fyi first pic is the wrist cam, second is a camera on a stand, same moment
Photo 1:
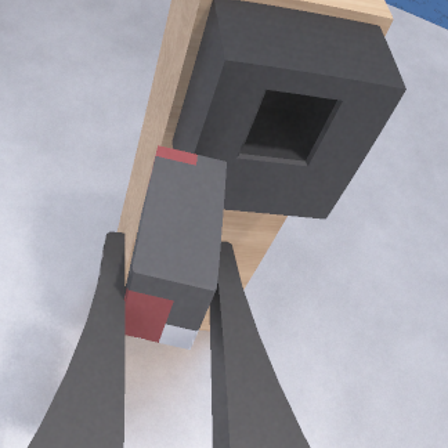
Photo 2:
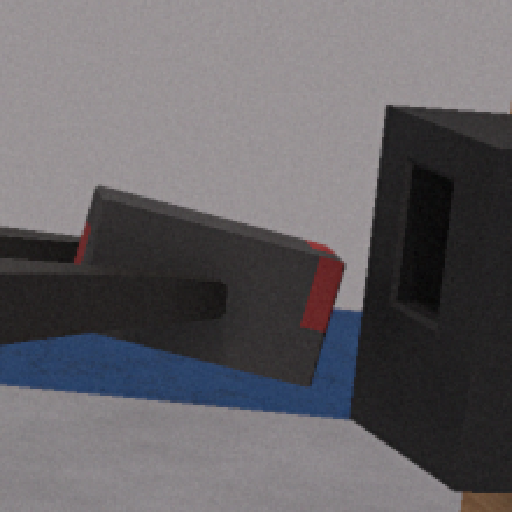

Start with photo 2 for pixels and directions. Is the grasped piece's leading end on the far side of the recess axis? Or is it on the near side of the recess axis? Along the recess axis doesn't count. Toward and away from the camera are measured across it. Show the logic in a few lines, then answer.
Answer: Photo 2: leading end at (320, 316), recess at (421, 242)
Photo 1: leading end at (183, 185), recess at (288, 130)
Let g be the gap along the axis, d the offset away from photo 2's camera, and s the offset downward in photo 2
s ≈ 12.0 mm
In photo 2 it looks 15.3 mm out along the axis: 0.92 g + 0.4 d - 0.01 s = 15.3
In photo 1 it looks -26.9 mm across the axis (right is positive): -0.96 d - 0.29 s = -26.9
Solving: g = 6.2 mm, d = 24.4 mm
Final answer: far side
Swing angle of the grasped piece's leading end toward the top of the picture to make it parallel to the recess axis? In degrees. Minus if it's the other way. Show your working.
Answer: Leading end at (320, 316)
30 mm back along its center line: (137, 268)
If it were straight, that would be at (138, 309)
The difference has a component of 40.1 px toward the top of the picture
At about 6.48 px/mm, that's 40.1 / 6.48 = 6.2 mm
Its back end leans asin(6.2 / 30) = 12° that way, so its leading end points toward the bottom of the picture
Final answer: 12
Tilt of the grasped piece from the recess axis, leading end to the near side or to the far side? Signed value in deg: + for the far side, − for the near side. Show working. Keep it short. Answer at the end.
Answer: If it were straight, the grasped piece would be seen about 69° from end-on
It's seen about 78° from end-on
Its back end leans 78 - 69 = 9° to the far side, so its leading end points to the near side
Final answer: -9
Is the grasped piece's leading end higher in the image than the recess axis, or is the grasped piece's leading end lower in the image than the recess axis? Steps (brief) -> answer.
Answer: Leading end at (320, 316), recess at (421, 242)
Gap along the axis ≈ 6.1 mm
Pushed straight in, it lands at (356, 317)
Its miss has a component of 77.5 px toward the bottom of the picture
Scale that way ≈ 6.48 px/mm
Offset = 77.5 / 6.48 = 12.0 mm
Final answer: lower
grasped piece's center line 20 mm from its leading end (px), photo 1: (174, 245)
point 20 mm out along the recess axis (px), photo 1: (302, 200)
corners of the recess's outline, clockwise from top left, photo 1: (267, 92), (338, 102), (306, 163), (240, 156)
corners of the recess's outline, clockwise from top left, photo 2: (408, 163), (452, 182), (434, 324), (391, 300)
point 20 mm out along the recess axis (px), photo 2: (296, 236)
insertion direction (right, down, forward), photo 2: [0.93, 0.04, 0.37]
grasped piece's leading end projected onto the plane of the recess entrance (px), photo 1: (181, 165)
